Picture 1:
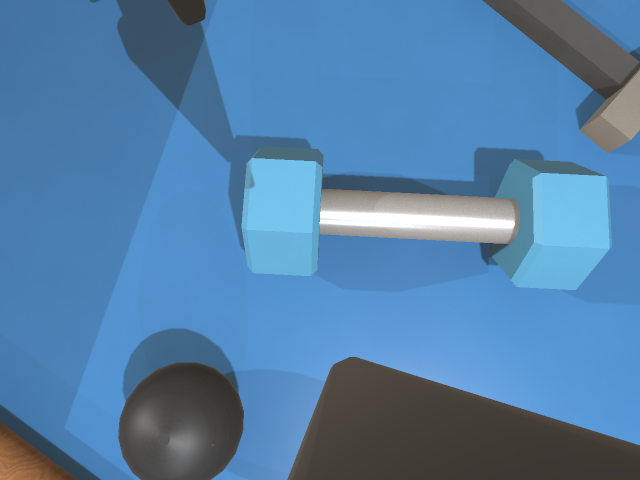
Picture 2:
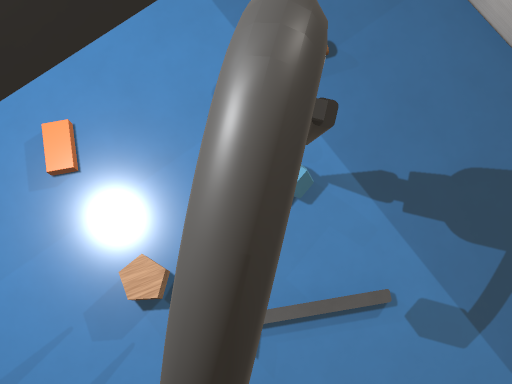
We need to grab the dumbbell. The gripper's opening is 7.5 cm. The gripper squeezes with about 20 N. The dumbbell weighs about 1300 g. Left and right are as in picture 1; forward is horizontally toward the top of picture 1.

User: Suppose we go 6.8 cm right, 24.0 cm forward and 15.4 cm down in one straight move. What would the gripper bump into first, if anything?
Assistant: Nothing
